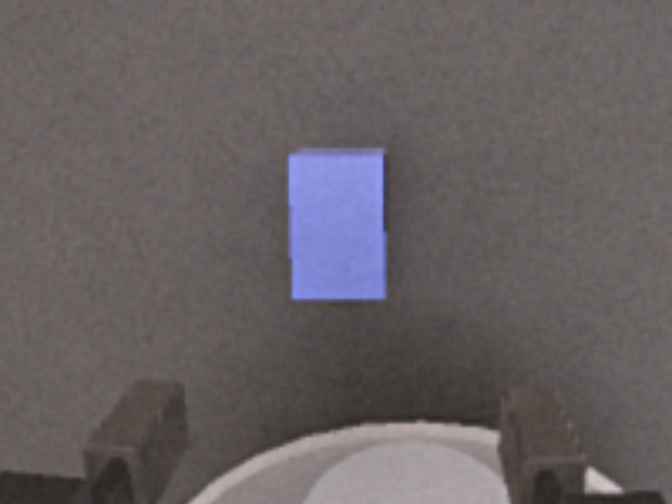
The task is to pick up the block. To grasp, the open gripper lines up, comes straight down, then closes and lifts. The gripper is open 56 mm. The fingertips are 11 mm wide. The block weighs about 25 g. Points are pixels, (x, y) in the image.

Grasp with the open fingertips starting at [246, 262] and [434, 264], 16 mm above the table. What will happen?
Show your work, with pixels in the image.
Way in: clear.
The fingers overlap it by 11 mm from their tips.
Width at the pads: 25 mm
Once gripped, the pads press on it head-on.
Weight: about 25 g
Center of mass: [340, 220], 13 mm horizontally from the middle of where it's gripped
The pads can hold that.
Answer: It's held firmly, and lifts cleanly.
